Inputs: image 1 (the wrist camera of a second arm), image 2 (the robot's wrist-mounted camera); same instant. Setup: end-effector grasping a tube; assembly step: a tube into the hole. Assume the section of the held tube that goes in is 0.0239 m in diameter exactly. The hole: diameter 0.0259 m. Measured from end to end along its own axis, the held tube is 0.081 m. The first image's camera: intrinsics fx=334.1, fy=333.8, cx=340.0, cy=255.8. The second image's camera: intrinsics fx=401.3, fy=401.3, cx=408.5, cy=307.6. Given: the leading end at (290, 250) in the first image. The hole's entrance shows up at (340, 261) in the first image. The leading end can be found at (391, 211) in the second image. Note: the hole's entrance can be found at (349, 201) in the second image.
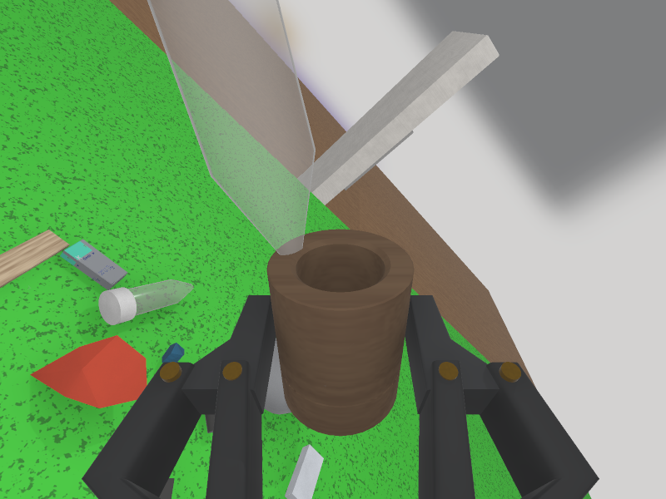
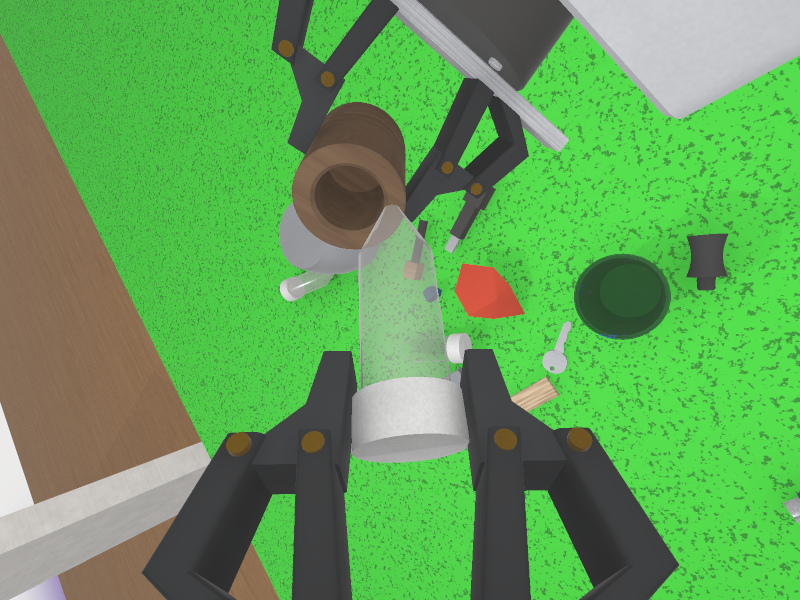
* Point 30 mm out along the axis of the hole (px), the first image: (340, 156)
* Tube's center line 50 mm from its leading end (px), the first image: (220, 16)
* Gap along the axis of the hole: 9.8 mm
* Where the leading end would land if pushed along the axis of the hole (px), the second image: (392, 198)
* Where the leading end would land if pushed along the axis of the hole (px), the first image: (293, 282)
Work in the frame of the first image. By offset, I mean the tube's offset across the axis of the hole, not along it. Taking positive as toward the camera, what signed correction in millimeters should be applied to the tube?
-9.3 mm
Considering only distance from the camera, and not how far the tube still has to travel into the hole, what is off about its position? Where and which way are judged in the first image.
It is too close to the camera
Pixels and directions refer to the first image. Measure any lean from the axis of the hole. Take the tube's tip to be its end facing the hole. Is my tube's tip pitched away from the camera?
No.
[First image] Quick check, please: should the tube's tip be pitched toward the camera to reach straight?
No
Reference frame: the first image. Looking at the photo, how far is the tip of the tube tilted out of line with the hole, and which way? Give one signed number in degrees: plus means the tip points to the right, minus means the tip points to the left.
12°
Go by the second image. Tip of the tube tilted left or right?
Left
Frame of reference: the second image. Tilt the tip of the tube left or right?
Right
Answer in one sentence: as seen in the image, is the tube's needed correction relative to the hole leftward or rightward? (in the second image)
Its needed correction is leftward.
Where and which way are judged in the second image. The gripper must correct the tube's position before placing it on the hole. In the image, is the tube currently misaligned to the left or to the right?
To the right
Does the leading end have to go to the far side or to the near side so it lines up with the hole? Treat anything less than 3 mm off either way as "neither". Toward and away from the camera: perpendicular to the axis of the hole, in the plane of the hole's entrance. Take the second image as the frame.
Far side
